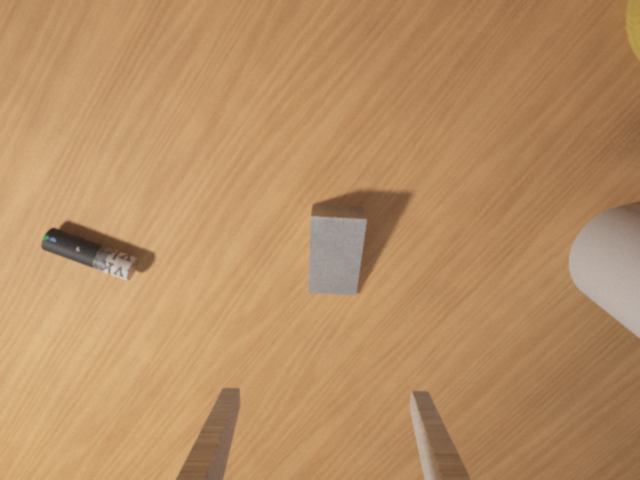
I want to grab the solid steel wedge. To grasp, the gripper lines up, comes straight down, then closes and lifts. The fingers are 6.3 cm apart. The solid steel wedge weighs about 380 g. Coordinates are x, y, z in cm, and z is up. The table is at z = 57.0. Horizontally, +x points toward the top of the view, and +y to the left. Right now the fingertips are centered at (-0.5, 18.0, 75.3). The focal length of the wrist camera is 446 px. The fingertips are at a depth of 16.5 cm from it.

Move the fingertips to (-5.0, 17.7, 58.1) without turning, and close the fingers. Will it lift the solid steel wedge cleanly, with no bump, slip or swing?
No

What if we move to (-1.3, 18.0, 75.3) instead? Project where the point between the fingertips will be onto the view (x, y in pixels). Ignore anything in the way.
(324, 415)

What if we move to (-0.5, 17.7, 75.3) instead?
(335, 397)

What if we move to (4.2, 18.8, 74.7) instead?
(304, 274)

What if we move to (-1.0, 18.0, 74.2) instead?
(325, 390)

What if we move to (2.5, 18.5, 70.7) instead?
(316, 273)

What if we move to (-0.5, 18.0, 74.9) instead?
(325, 390)

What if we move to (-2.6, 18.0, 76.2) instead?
(324, 460)

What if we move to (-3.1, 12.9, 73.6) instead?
(447, 422)
